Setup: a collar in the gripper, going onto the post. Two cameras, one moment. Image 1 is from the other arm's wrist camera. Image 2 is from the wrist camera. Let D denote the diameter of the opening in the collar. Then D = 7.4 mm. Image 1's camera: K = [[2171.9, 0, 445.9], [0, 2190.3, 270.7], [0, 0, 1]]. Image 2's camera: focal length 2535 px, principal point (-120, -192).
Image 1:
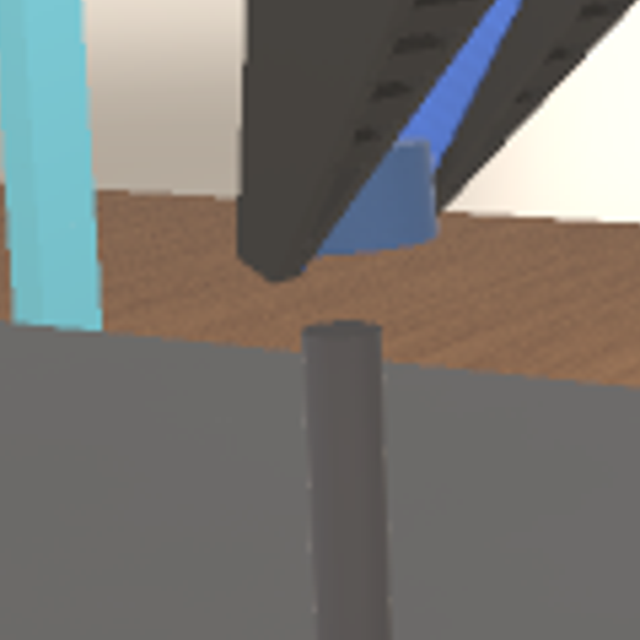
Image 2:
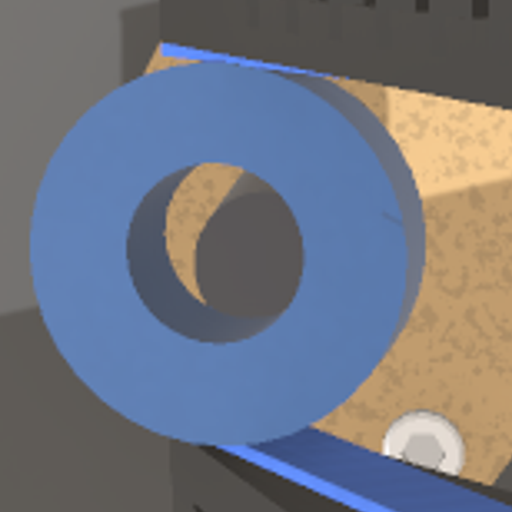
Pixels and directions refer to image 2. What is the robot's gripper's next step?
Tilt the collar's tail end 5° to the right and 2° toward the bottom of the picture, pivoting on its leading end. Shift the collar 2.4 mm toward the bottom of the picture. Then guide it straight on.
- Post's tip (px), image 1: (341, 329)
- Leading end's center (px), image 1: (348, 245)
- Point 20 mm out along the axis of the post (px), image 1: (332, 97)
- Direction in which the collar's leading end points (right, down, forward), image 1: [0.09, 0.99, 0.11]
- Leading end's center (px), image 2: (247, 234)
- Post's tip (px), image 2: (267, 265)
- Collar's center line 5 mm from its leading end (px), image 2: (228, 245)
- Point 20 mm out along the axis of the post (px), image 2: (232, 339)
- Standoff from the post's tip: 6.9 mm
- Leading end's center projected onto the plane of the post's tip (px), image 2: (258, 214)
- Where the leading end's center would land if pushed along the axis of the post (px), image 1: (351, 323)
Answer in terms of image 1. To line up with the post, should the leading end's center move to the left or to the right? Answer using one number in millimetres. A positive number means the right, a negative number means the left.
-0.9
